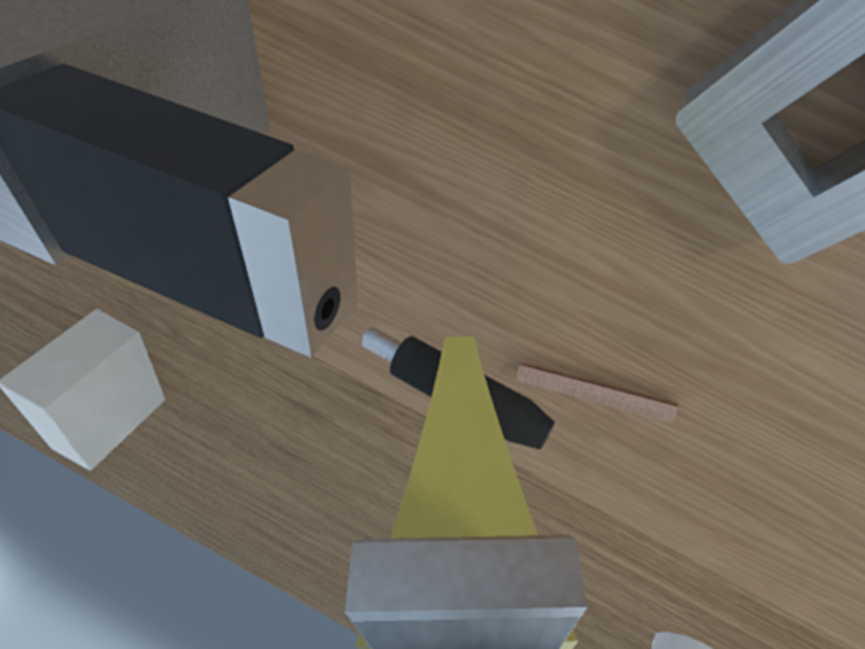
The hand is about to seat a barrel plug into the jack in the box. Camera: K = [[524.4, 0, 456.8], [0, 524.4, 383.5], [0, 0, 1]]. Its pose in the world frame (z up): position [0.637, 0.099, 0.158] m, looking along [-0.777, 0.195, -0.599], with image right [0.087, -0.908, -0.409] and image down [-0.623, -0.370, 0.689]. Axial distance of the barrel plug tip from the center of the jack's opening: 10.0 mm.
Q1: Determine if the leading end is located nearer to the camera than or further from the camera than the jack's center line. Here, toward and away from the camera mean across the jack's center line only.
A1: Further

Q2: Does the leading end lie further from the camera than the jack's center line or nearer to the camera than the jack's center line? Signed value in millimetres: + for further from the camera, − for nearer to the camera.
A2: 5

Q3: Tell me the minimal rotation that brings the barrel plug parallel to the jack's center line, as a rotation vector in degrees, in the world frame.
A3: [8, 0, 0]

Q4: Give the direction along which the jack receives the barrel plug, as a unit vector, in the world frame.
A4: [0.02, 1.00, 0.00]

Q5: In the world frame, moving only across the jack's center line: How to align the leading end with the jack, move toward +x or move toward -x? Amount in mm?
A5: +x, 5 mm

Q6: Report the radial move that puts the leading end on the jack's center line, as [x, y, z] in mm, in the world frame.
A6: [5.1, -0.1, 1.0]

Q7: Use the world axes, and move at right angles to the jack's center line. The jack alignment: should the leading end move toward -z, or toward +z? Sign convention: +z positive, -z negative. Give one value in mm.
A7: 1

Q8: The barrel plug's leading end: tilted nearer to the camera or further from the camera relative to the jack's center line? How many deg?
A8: Further, 5°

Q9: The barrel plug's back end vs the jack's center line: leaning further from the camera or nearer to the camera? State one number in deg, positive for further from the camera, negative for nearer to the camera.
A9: -5

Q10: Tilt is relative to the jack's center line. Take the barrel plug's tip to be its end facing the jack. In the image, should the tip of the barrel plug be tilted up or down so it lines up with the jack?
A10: down
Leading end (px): (366, 335)
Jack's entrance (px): (327, 308)
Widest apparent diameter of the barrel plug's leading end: 15 px
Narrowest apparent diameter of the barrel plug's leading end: 7 px
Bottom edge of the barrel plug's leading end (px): (363, 342)
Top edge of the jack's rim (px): (332, 297)
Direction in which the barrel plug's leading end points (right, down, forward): [-0.84, -0.47, 0.26]
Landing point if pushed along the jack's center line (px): (331, 321)
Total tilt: 8°
